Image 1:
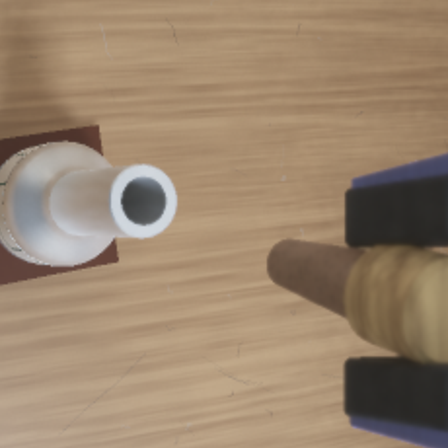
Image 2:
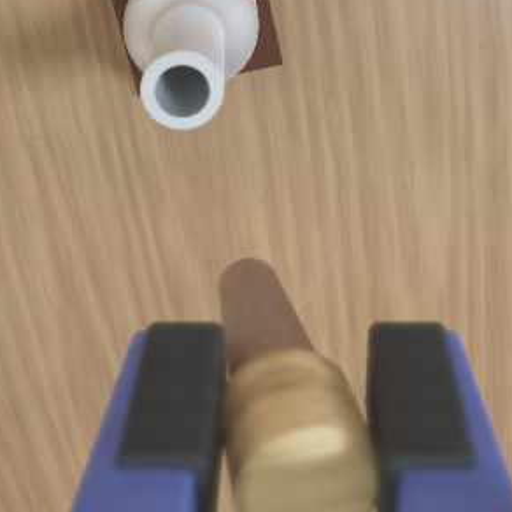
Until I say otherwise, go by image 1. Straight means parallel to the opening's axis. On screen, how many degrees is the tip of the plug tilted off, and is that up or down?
6°, up
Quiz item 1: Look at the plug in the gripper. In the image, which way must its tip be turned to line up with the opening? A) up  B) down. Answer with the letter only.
B
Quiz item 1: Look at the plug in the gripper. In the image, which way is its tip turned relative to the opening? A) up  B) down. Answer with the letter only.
A
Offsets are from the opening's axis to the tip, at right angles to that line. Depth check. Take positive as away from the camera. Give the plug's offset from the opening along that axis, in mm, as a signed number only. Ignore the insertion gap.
-5
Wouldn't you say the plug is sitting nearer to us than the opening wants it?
Yes
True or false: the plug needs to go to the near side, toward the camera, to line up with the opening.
False
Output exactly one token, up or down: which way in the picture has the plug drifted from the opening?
down
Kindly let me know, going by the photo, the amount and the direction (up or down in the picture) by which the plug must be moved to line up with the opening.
Up, 12 mm
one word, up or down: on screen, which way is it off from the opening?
down
